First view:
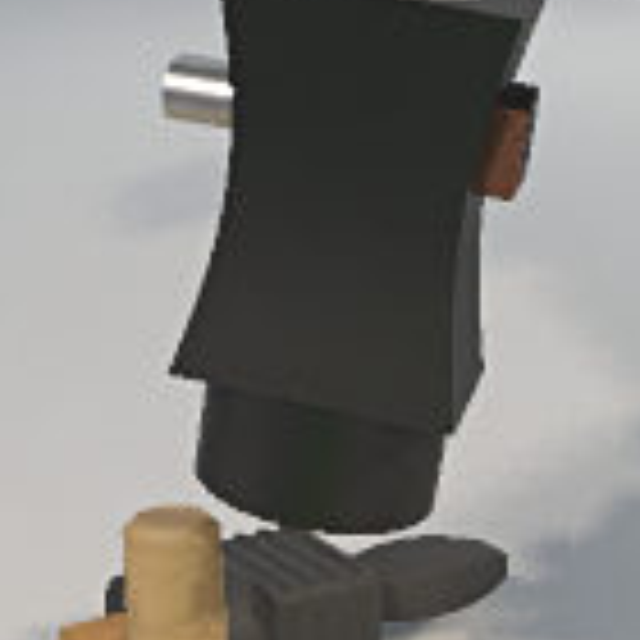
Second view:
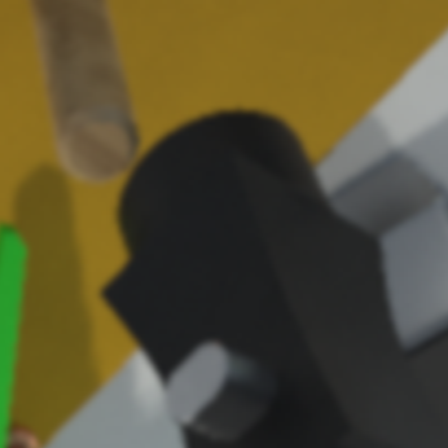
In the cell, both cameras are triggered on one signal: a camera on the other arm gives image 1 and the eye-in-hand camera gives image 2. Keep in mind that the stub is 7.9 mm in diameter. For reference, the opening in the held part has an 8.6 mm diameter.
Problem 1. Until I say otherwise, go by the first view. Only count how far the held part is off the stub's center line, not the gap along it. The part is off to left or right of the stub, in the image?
Right
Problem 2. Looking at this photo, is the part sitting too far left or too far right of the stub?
It's sitting too far right.
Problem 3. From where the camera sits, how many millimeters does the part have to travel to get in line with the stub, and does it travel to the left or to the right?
11 mm, to the left
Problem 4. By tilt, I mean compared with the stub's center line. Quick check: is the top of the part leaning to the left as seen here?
No.
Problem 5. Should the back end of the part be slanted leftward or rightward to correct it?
It should be slanted leftward.
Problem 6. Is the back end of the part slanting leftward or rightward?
It slants rightward.
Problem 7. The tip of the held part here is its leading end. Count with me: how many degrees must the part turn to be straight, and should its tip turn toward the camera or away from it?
3 degrees, toward the camera.
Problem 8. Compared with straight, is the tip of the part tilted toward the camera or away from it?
The tip is tilted 3° away from the camera.
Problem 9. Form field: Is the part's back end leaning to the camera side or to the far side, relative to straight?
The back end leans 3° to the camera side.
